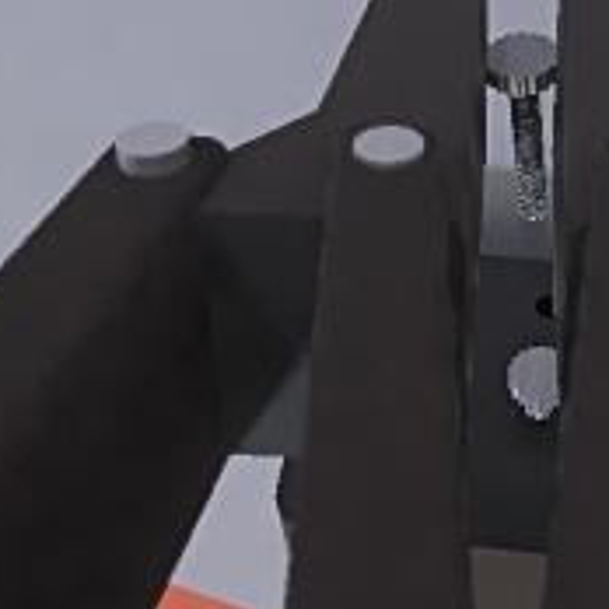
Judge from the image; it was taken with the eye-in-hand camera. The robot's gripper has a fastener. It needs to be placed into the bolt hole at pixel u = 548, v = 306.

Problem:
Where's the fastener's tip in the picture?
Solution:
(533, 210)
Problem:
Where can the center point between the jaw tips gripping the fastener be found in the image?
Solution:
(521, 66)
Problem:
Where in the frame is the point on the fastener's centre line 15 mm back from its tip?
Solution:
(524, 96)
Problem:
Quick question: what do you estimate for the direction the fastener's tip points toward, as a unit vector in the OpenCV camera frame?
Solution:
[0.07, 0.78, 0.62]
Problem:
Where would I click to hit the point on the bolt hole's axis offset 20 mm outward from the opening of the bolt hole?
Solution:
(554, 204)
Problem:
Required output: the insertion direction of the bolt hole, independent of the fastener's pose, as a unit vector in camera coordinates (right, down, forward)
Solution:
[-0.01, 0.72, 0.69]
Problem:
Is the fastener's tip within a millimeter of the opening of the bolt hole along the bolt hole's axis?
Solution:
no
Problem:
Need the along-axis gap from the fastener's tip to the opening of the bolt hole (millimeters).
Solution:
32.4 mm
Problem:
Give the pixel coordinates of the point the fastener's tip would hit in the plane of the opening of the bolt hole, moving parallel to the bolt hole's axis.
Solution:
(526, 384)
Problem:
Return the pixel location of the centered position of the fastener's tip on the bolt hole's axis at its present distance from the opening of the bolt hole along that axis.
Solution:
(559, 130)
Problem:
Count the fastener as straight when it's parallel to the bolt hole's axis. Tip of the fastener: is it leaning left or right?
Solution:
Right.
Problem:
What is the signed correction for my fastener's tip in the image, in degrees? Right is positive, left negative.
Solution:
-5°
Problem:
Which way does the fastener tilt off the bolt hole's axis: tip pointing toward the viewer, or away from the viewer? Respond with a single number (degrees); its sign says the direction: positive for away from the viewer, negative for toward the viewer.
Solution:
-5
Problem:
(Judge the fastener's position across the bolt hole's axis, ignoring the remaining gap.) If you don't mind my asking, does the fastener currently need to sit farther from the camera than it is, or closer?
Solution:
farther
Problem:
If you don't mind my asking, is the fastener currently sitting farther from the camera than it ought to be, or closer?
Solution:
closer
